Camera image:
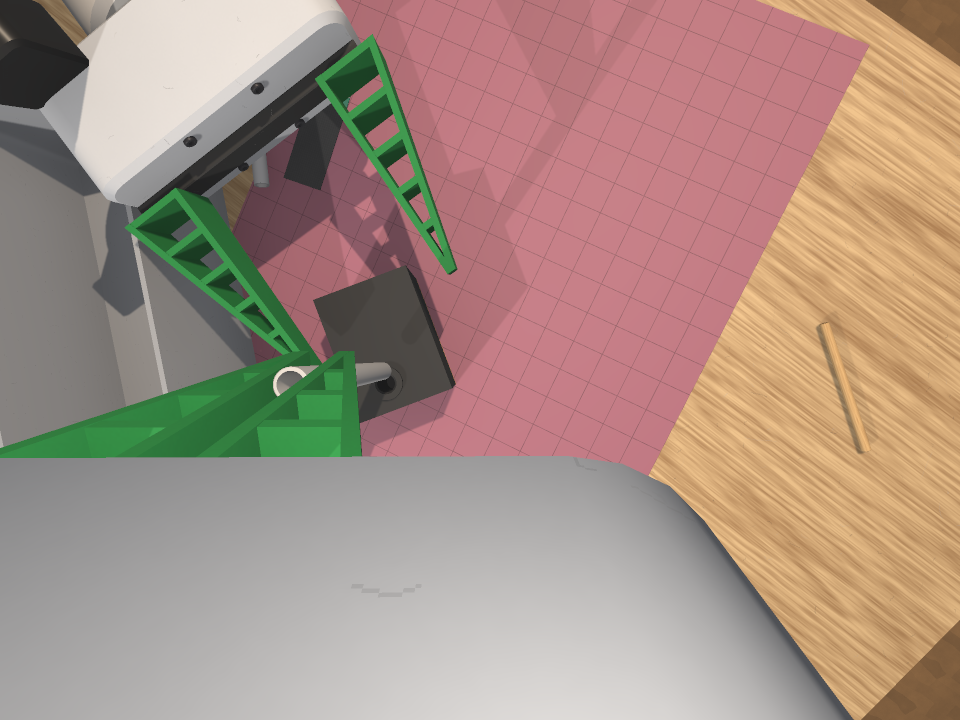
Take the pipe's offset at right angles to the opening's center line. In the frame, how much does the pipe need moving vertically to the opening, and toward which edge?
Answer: 6 mm, toward the bottom edge
